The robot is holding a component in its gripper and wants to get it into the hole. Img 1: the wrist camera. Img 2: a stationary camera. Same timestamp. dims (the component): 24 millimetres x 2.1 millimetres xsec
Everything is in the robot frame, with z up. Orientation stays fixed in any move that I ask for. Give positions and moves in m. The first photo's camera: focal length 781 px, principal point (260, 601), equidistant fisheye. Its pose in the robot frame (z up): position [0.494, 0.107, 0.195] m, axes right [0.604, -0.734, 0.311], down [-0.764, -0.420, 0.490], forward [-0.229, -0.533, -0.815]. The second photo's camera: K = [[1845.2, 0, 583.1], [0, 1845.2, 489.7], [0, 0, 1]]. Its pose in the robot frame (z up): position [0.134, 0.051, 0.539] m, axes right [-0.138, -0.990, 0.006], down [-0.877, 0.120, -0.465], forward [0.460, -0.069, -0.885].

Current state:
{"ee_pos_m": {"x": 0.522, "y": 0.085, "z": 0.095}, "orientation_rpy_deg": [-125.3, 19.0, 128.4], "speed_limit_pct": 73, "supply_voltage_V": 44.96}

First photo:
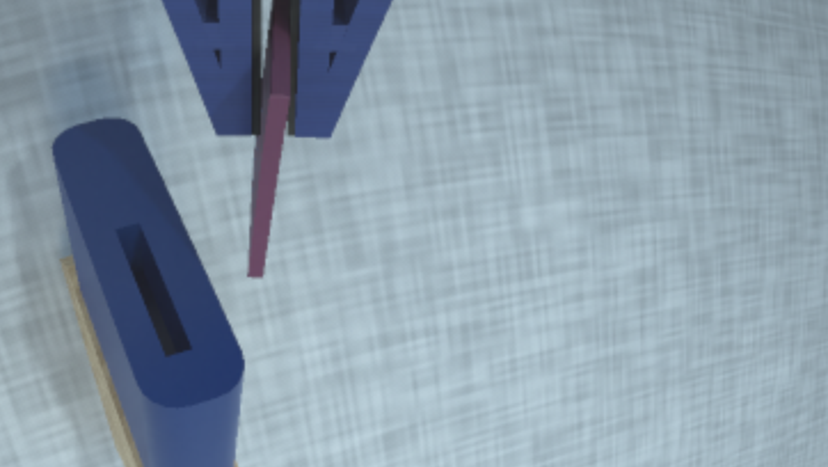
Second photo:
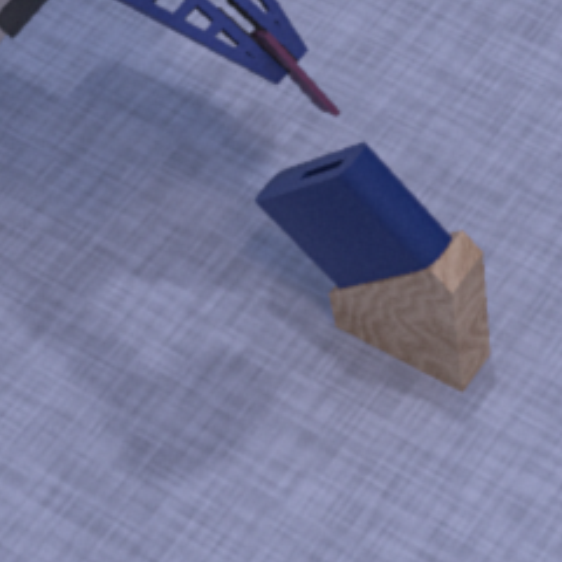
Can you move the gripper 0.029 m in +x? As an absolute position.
{"x": 0.551, "y": 0.085, "z": 0.095}
